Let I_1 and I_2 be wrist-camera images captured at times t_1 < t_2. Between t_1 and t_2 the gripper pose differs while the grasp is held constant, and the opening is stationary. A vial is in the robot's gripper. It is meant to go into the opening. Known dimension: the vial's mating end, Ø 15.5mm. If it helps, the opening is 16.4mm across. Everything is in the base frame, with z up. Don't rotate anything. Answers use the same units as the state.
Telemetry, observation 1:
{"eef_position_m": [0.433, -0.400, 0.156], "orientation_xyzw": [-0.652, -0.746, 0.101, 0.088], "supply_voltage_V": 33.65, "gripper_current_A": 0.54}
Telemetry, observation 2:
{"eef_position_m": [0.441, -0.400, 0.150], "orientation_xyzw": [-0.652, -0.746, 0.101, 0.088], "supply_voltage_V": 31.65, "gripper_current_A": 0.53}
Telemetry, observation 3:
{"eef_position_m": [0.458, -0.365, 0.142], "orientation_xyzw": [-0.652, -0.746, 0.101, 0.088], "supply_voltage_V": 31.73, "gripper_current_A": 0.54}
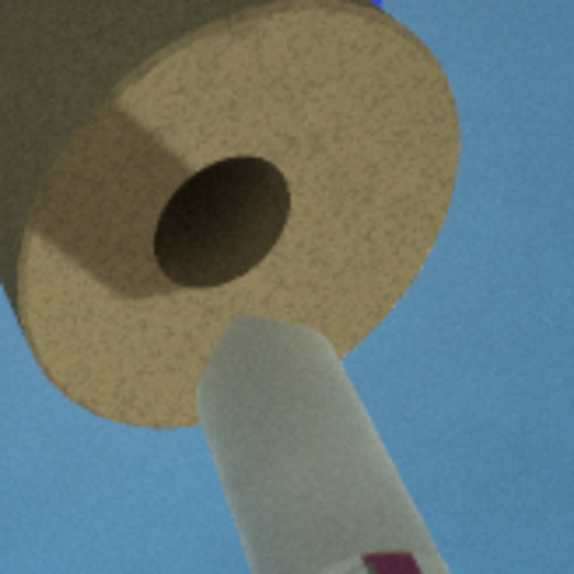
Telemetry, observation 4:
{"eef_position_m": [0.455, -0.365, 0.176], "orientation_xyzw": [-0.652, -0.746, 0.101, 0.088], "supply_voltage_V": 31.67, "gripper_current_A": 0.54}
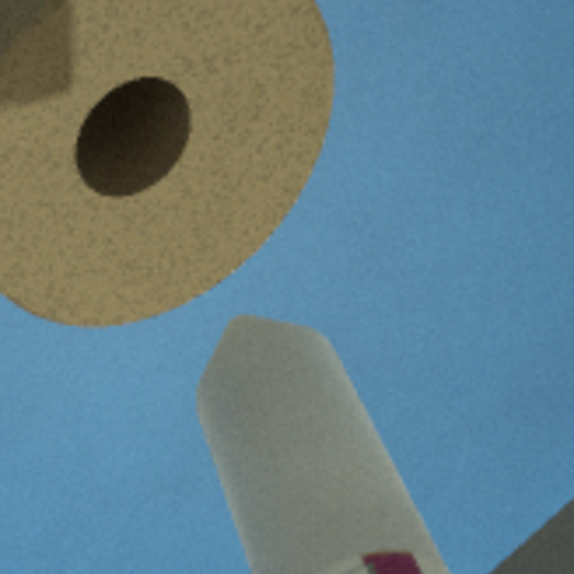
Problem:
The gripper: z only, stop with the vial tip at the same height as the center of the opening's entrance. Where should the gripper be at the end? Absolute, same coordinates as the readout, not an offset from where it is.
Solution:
[0.455, -0.365, 0.133]
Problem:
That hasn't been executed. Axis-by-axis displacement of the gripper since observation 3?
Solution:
[-0.003, 0.000, 0.034]
